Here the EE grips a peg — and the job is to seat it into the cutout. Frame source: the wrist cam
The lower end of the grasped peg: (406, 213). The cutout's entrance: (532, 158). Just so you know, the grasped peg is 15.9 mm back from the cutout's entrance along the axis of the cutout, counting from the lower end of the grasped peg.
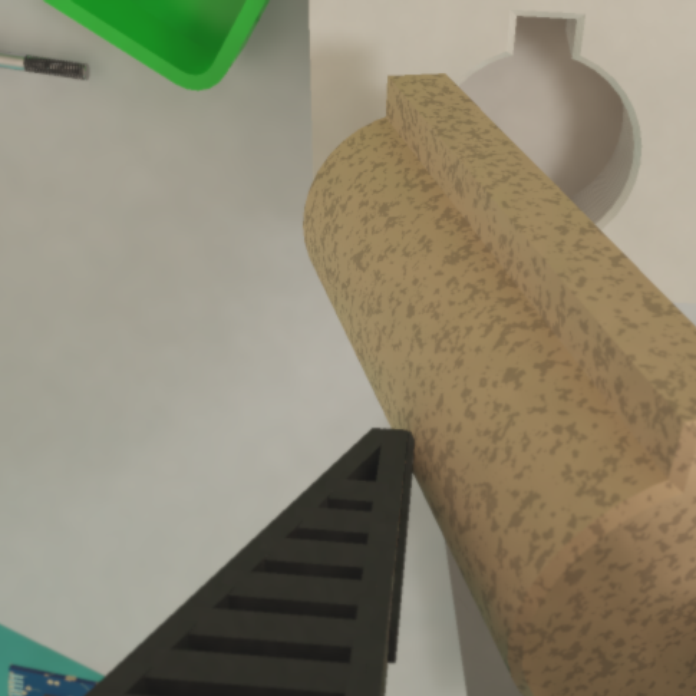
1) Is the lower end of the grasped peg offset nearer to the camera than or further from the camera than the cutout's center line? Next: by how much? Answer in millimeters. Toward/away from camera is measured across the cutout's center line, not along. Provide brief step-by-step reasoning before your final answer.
Tip at (406, 213), cutout at (532, 158)
Gap along the axis ≈ 15.9 mm
Pushed straight in, it lands at (412, 170)
Its miss has a component of 14.6 px further from the camera
Scale that way ≈ 6.32 px/mm
Offset = 14.6 / 6.32 = 2.3 mm
Answer: Further, 2.3 mm
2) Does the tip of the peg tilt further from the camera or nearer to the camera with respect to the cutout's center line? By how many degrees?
Nearer, 2 degrees
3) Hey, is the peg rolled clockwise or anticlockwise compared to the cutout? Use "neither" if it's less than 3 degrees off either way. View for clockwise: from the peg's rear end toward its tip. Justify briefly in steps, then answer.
Across its tip, its midline runs from (308, 221) to (497, 206)
Matched to the cutout, that would run from (308, 223) to (498, 204)
So it's rolled about 1° clockwise
Answer: neither
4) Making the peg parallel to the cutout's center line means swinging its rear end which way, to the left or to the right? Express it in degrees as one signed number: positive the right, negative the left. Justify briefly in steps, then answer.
Tip at (406, 213)
50 mm back along its center line: (549, 422)
If it were straight, that would be at (373, 421)
The difference has a component of 175.3 px to the right
At about 9.82 px/mm, that's 175.3 / 9.82 = 17.9 mm
Its rear end leans asin(17.9 / 50) = 21° that way, so its tip points to the left
Answer: -21
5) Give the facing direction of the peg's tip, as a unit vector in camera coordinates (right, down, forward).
[-0.31, -0.59, 0.75]
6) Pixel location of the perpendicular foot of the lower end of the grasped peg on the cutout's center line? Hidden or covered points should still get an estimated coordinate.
(536, 200)
